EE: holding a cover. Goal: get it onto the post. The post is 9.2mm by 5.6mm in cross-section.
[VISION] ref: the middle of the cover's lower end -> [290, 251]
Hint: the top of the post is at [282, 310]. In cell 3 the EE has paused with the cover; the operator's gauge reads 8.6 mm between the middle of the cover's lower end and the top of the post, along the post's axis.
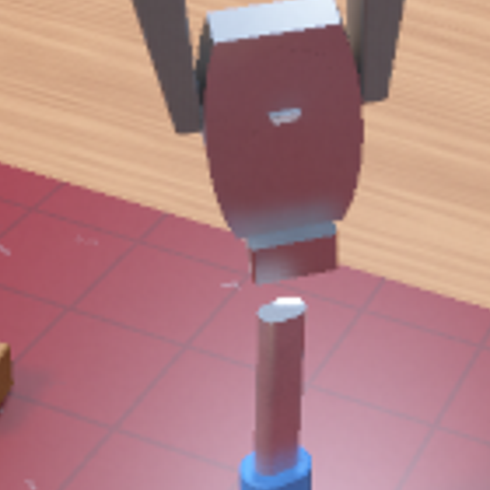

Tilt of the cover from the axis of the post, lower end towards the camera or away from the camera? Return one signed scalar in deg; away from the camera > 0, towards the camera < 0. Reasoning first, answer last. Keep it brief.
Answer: If it were straight, the cover would be seen about 54° from end-on
It's seen about 33° from end-on
Its top leans 54 - 33 = 21° towards the camera, so its lower end points away from the camera
=> 21
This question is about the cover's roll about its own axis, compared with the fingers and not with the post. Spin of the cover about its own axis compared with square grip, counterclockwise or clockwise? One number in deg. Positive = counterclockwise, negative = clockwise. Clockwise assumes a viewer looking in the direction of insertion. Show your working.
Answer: Across its lower end, its midline runs from [248, 259] to [331, 243]
Square in the fingers, that would run from [248, 259] to [331, 243]
So it's rolled about 0°
=> 0
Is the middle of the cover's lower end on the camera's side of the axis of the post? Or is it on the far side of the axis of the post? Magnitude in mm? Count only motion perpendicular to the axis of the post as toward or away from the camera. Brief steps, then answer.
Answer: Lower end at [290, 251], post at [282, 310]
Gap along the axis ≈ 8.6 mm
Pushed straight on, it lands at [288, 289]
Its miss has a component of 20.7 px away from the camera
Scale that way ≈ 3.34 px/mm
Offset = 20.7 / 3.34 = 6.2 mm
=> 6.2 mm to the far side
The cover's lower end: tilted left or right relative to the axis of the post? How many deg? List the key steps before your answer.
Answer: Lower end at [290, 251]
50 mm back along its center line: [277, 72]
If it were straight, that would be at [300, 3]
The difference has a component of 19.5 px left
At about 6.37 px/mm, that's 19.5 / 6.37 = 3.1 mm
Its top leans asin(3.1 / 50) = 4° that way, so its lower end points right
=> 4 degrees right
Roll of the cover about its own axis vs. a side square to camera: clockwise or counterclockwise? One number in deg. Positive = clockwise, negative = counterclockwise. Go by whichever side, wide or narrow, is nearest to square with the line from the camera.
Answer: -8
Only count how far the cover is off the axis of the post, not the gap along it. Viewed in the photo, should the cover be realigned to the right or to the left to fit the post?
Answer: Left
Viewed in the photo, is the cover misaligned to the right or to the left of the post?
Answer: Right
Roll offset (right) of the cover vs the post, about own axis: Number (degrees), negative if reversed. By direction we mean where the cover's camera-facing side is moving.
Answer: -20
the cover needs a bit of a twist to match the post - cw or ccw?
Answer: ccw
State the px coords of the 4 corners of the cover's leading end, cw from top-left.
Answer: [242, 233], [325, 218], [338, 270], [254, 286]
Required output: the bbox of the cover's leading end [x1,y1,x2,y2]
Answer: [242, 218, 338, 286]
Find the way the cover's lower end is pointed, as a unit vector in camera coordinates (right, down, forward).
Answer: [-0.07, 0.59, 0.80]
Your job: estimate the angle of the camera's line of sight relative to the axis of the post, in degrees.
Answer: 52
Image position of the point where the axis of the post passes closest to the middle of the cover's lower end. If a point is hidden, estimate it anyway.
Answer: [283, 271]
